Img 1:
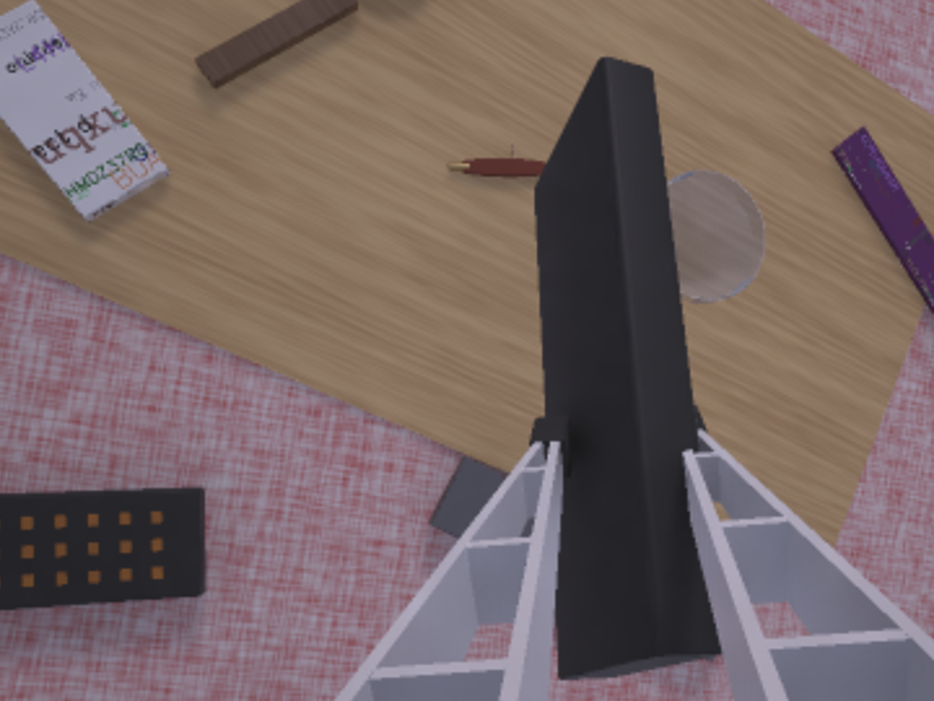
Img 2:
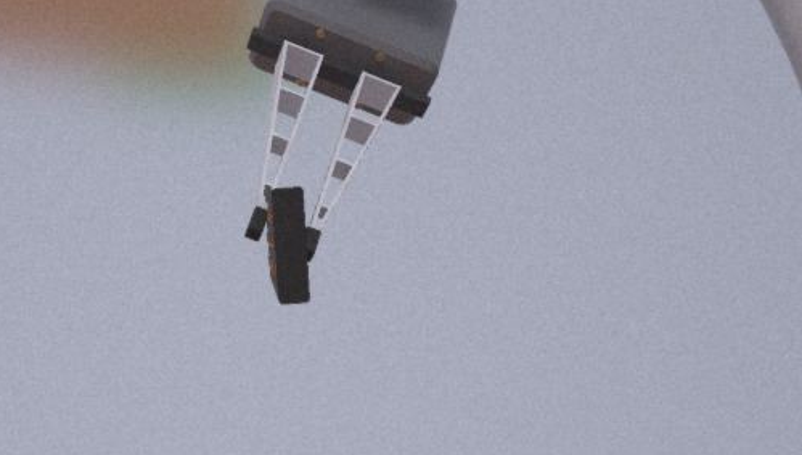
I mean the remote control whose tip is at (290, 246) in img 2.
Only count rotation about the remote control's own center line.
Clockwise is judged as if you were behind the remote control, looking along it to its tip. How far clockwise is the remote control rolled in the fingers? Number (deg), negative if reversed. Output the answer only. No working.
25
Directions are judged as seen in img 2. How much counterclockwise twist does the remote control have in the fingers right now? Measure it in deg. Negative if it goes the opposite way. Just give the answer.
25
